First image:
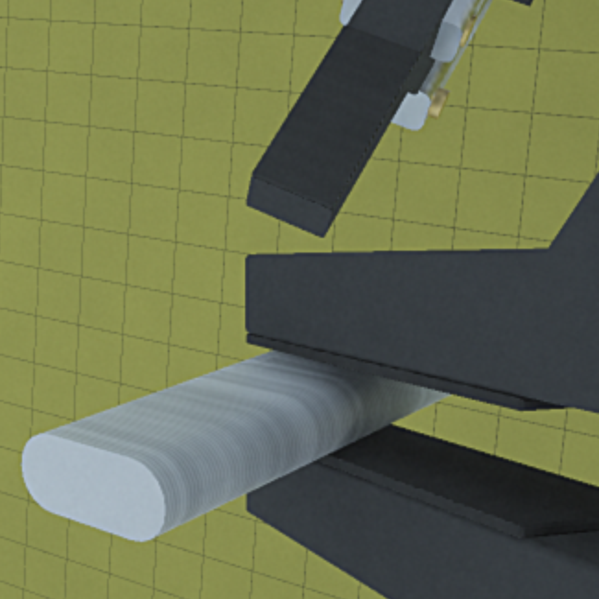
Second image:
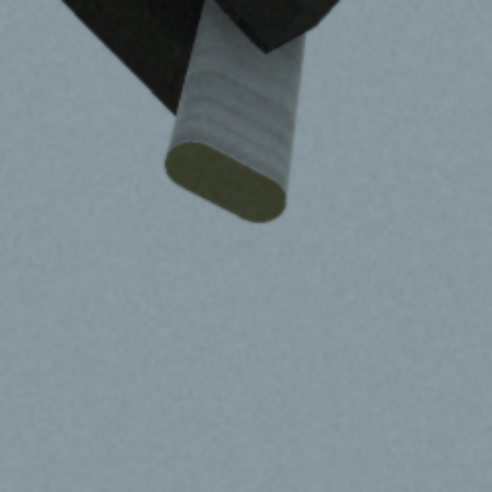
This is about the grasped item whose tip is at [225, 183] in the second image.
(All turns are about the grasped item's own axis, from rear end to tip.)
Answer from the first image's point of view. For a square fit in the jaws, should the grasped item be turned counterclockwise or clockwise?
Counterclockwise

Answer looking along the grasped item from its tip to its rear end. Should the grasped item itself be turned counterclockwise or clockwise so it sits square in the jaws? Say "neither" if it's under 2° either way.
Clockwise

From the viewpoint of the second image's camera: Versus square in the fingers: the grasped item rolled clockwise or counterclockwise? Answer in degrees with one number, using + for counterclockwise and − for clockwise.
4
